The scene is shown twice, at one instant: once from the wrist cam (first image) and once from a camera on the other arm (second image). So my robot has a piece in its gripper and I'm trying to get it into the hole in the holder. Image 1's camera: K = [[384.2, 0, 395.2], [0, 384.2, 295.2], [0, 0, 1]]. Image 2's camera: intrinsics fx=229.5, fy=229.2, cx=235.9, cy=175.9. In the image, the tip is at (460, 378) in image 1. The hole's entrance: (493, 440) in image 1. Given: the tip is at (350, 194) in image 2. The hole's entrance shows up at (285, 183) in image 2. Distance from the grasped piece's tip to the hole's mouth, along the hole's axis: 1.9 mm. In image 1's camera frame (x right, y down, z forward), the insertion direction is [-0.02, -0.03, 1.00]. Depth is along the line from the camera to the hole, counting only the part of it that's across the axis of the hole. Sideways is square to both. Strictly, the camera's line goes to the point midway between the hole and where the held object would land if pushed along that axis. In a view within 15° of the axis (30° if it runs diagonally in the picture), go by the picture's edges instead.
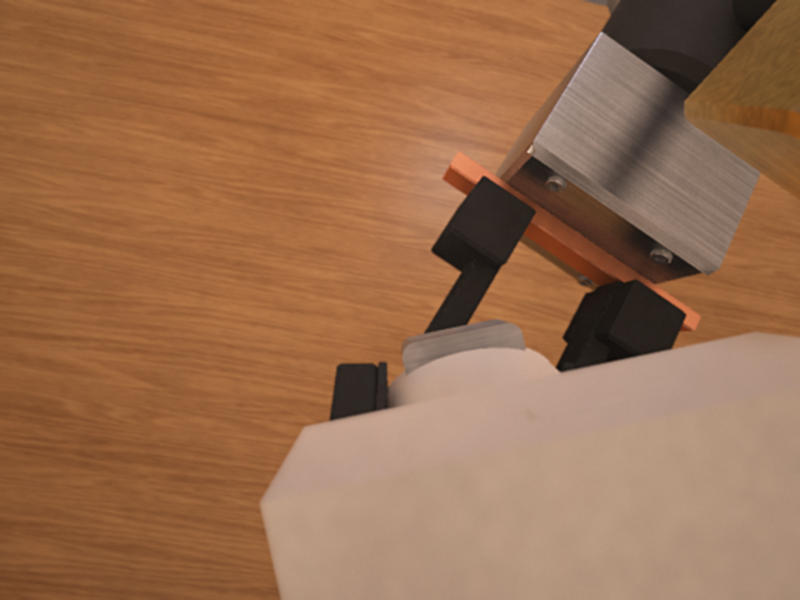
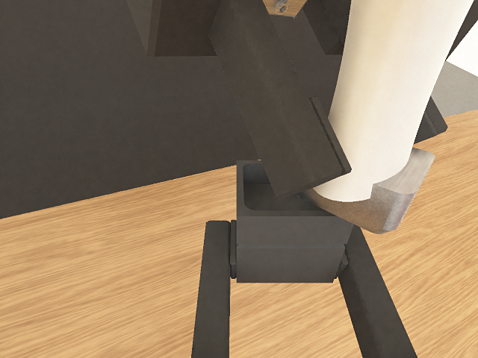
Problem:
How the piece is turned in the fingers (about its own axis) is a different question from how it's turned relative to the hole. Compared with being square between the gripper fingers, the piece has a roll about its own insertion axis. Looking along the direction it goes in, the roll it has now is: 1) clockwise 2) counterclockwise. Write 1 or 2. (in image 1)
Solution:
2
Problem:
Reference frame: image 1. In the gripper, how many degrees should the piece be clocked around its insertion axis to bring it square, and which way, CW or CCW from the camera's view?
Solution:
12° CW
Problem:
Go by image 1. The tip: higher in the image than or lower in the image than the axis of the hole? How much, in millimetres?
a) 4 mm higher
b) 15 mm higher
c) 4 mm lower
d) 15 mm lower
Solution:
b
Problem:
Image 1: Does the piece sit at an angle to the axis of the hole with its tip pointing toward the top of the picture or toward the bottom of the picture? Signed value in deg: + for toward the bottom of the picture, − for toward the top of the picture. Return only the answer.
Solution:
0
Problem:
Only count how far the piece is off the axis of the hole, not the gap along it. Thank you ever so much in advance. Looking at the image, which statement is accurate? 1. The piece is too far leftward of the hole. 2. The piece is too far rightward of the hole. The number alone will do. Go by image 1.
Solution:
1
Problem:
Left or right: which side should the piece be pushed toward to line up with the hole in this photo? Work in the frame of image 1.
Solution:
right
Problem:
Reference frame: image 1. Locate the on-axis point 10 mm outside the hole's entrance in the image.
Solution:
(507, 460)
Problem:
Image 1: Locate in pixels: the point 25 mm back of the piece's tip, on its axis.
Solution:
(491, 417)
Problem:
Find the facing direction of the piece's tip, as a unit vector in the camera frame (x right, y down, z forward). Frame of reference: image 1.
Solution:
[-0.02, -0.03, 1.00]
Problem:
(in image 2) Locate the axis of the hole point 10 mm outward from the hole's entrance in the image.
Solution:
(289, 150)
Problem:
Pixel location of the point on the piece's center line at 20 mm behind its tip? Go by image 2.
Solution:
(376, 114)
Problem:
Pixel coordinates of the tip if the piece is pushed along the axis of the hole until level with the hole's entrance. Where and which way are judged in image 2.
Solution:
(348, 200)
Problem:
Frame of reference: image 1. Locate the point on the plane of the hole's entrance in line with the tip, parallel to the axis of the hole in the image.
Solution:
(459, 376)
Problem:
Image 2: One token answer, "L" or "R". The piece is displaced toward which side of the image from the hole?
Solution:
R
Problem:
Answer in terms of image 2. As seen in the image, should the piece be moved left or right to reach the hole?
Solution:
Left
